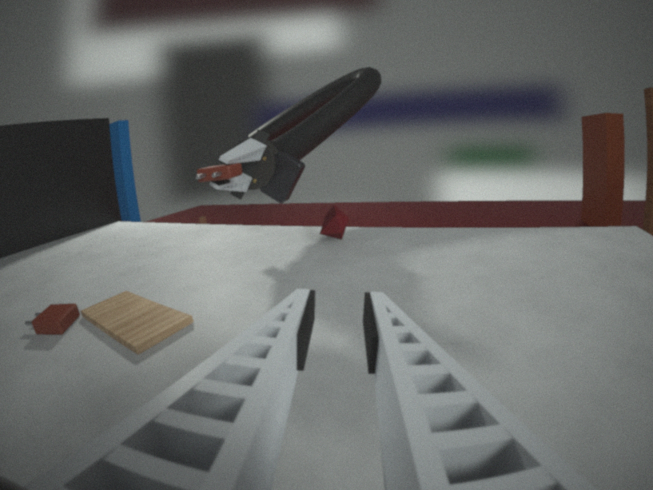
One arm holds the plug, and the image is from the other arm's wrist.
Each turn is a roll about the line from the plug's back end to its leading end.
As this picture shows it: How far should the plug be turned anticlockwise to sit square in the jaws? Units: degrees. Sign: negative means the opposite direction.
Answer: -31.4
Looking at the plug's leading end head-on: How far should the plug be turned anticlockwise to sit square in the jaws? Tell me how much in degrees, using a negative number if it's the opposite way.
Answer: -31.4
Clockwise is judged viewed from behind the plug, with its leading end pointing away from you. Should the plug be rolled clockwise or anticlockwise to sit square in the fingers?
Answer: Anticlockwise
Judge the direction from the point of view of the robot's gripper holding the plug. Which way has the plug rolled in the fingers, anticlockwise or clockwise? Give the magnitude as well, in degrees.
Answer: Clockwise, 31.4°
